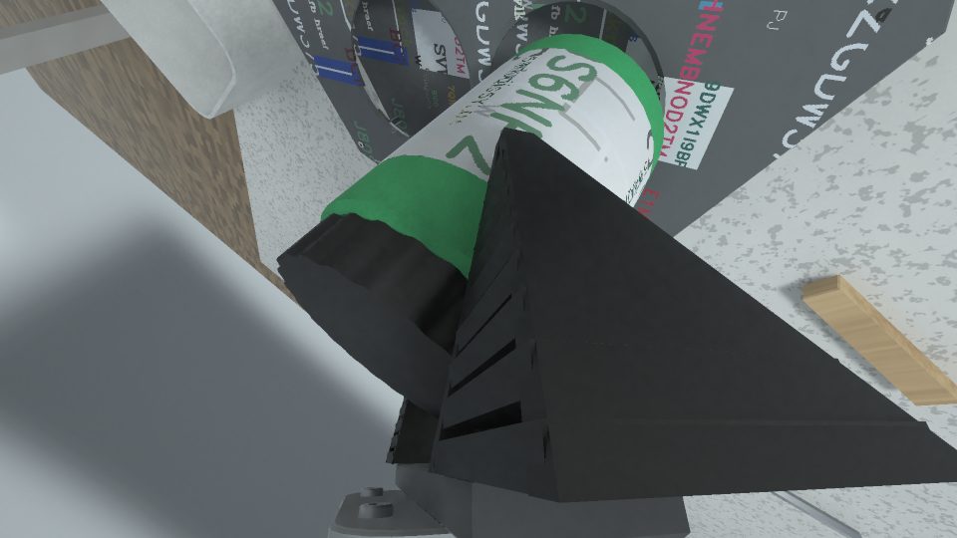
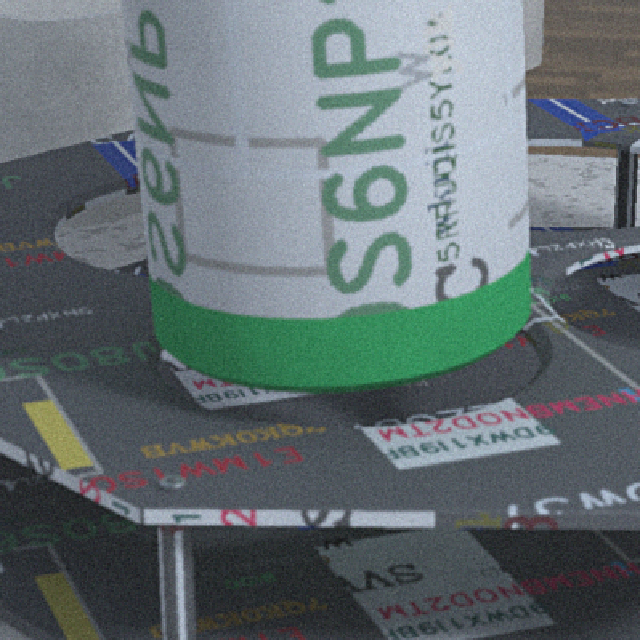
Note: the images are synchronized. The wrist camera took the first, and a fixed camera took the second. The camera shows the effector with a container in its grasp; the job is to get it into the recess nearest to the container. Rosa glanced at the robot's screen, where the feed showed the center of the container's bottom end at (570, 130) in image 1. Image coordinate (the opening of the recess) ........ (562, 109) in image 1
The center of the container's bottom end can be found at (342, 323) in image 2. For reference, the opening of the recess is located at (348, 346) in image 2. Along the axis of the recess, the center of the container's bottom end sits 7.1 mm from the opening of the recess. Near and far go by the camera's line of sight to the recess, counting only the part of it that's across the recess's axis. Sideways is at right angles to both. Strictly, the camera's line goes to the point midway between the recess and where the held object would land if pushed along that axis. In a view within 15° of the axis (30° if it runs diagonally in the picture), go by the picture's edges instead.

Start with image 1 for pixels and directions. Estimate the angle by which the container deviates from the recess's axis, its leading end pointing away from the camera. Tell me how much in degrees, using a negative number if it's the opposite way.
-3
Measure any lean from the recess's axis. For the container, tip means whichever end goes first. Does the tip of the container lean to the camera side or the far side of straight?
It leans to the camera side, by 3°.
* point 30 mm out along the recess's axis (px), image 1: (525, 147)
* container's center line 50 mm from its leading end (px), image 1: (501, 215)
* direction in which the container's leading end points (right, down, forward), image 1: [0.53, -0.68, 0.51]
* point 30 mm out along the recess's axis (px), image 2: (347, 179)
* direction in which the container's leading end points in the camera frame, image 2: [0.07, 0.91, 0.41]
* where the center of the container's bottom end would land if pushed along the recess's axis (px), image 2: (343, 362)
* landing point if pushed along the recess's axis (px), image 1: (578, 122)
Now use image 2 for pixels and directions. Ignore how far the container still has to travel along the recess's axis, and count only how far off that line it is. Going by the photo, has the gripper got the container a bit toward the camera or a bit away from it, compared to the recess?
A bit toward the camera, 7.4 mm.
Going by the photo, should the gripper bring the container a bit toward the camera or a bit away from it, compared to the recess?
A bit away from the camera, 7.4 mm.
